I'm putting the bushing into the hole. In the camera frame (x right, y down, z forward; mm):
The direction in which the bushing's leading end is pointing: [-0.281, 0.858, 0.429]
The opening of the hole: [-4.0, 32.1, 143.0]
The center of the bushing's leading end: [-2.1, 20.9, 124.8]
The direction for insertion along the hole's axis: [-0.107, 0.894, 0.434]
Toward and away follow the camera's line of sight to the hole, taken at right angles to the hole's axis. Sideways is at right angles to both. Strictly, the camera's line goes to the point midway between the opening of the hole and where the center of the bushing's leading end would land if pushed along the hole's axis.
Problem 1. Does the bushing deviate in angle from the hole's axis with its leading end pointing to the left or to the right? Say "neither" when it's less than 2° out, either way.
left
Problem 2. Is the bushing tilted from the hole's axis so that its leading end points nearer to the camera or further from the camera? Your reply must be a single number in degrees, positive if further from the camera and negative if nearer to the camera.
0
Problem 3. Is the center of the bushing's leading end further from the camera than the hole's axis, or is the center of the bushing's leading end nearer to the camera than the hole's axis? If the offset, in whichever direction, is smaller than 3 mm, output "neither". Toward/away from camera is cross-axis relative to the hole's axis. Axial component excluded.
nearer
